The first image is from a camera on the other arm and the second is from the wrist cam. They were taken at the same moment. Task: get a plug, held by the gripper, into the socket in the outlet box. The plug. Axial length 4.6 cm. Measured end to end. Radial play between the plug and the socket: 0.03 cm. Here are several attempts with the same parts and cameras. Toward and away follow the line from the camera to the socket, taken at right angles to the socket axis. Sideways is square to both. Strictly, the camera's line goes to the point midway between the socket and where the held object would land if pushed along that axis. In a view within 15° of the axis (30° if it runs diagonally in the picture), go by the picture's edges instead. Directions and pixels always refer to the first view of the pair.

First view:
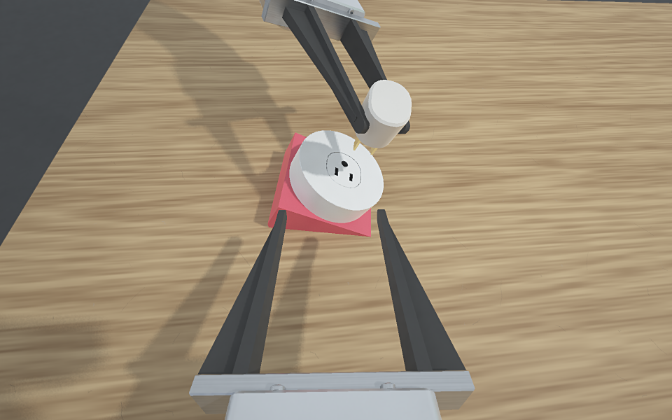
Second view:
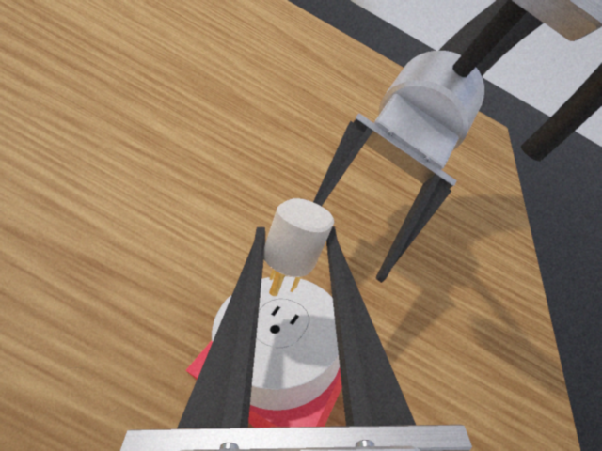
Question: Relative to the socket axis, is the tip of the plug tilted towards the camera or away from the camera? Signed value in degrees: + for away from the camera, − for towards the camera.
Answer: 20
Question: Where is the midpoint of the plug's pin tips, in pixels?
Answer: (363,142)
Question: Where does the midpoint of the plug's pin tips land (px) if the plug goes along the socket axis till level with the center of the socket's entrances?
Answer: (343,167)
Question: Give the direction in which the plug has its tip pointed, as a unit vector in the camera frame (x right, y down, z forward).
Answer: [-0.23, 0.26, 0.94]

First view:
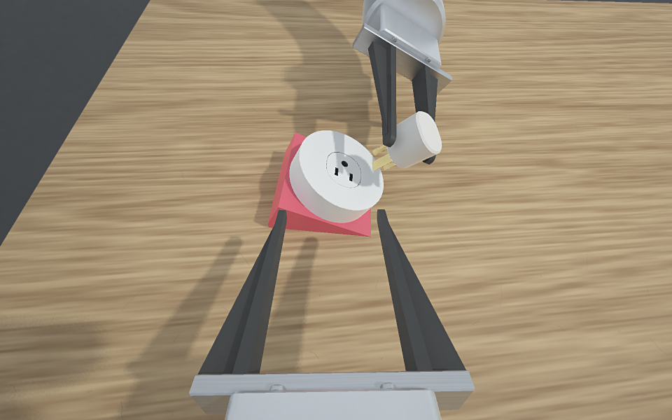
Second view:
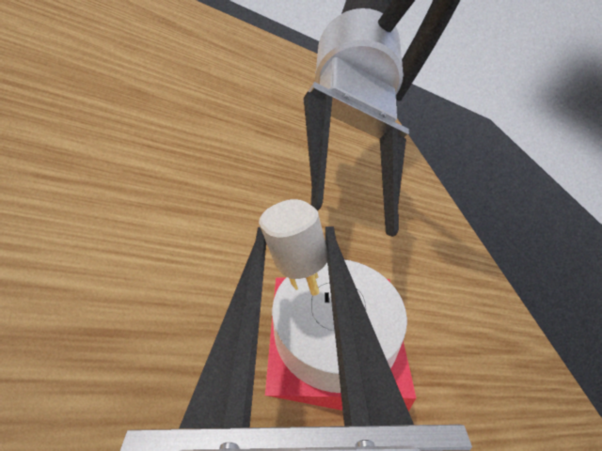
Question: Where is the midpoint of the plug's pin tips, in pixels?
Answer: (376,160)
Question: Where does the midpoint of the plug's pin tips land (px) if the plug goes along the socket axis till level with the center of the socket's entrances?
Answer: (362,174)
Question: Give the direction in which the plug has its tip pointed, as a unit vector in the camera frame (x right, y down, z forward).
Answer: [-0.64, 0.27, 0.72]

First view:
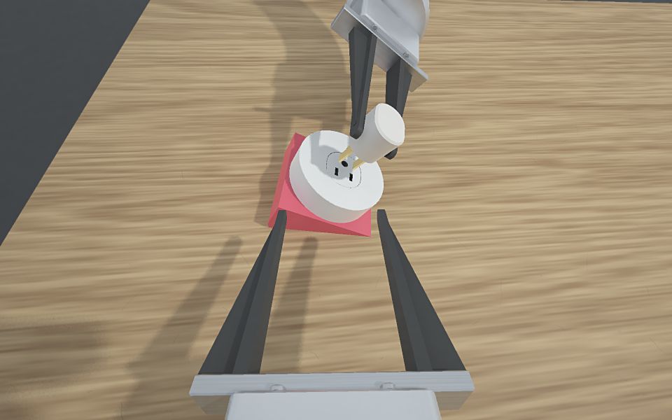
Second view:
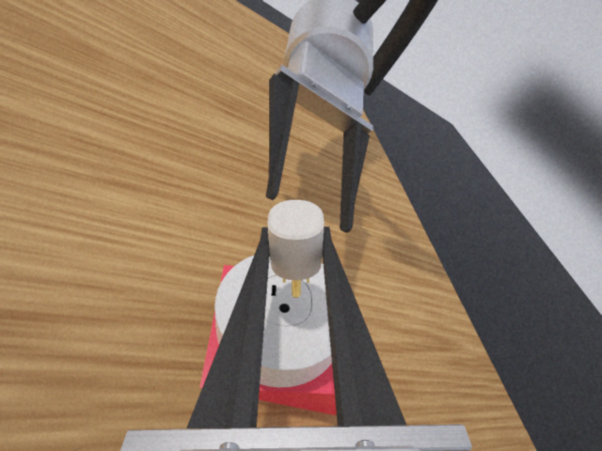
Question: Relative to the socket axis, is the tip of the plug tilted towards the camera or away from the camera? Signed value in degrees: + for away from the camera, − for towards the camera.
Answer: 3
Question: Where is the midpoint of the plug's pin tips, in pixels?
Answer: (347,157)
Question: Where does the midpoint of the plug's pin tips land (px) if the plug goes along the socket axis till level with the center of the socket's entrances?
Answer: (339,167)
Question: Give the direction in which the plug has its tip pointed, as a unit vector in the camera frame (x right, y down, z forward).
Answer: [-0.56, 0.31, 0.76]

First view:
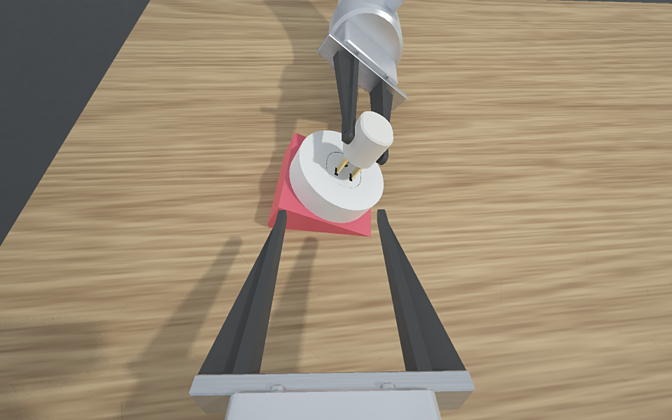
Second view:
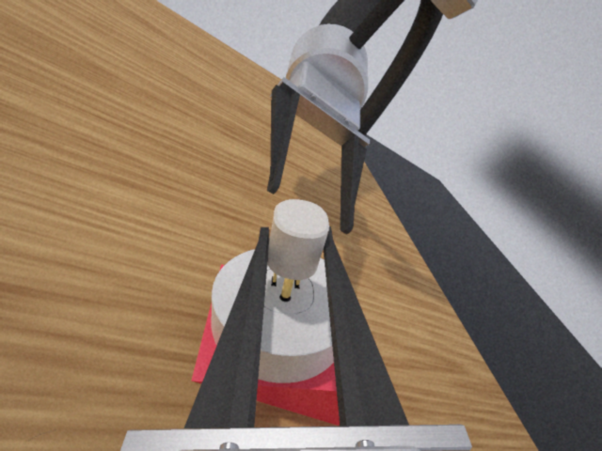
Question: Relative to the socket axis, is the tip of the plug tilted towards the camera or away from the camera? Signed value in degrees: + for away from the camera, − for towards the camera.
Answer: 0
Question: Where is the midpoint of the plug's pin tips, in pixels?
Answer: (345,168)
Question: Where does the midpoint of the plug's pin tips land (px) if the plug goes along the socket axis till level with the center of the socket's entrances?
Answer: (344,169)
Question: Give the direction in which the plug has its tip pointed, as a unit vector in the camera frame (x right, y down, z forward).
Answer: [-0.44, 0.48, 0.76]

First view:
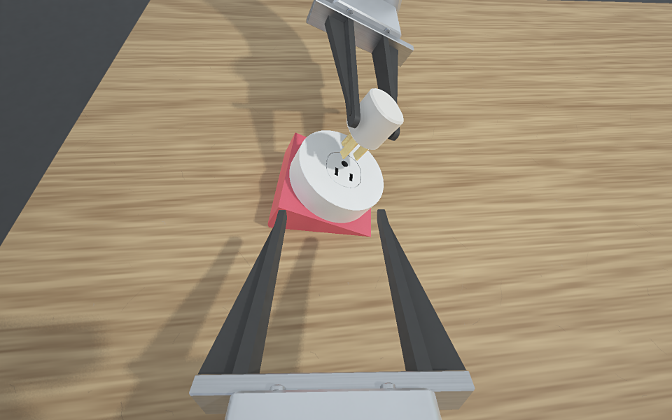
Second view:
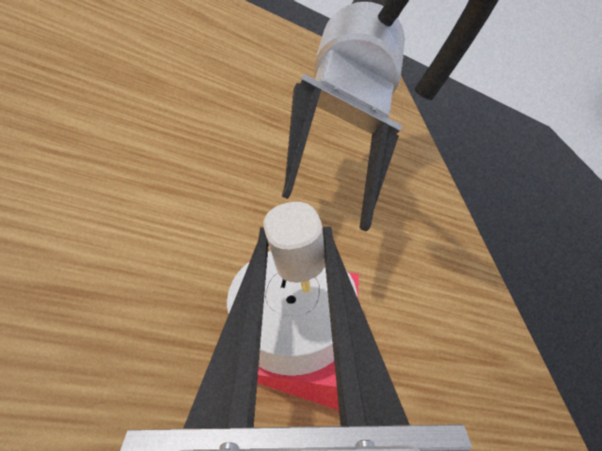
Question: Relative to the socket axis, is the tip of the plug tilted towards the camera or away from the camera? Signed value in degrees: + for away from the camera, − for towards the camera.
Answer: -6
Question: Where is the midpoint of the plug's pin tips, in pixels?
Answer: (346,151)
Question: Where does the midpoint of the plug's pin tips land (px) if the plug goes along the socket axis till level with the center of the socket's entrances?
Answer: (336,163)
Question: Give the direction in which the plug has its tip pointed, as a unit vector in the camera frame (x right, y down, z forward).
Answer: [-0.55, 0.49, 0.68]

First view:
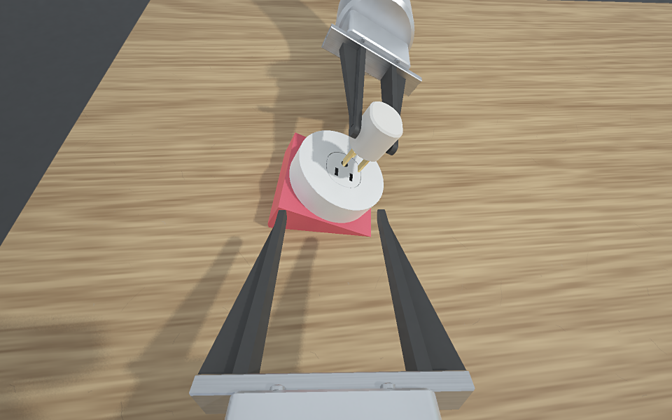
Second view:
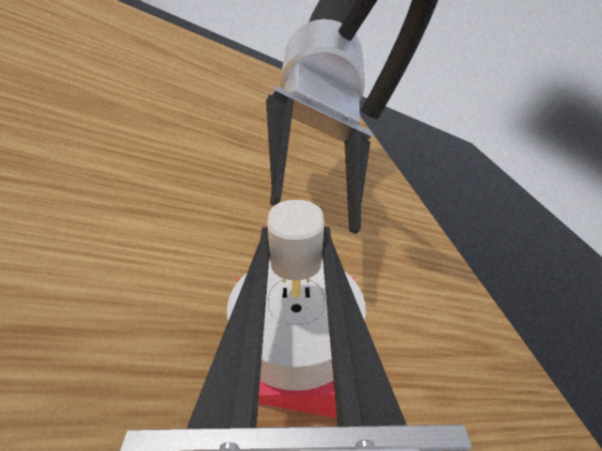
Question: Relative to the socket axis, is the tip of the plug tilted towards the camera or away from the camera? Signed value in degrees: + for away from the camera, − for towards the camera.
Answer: 0
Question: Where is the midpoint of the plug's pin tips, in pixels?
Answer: (351,161)
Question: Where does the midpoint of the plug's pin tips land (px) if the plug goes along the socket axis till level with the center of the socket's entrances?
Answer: (344,169)
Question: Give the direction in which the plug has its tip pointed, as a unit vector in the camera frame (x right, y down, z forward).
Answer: [-0.46, 0.46, 0.76]
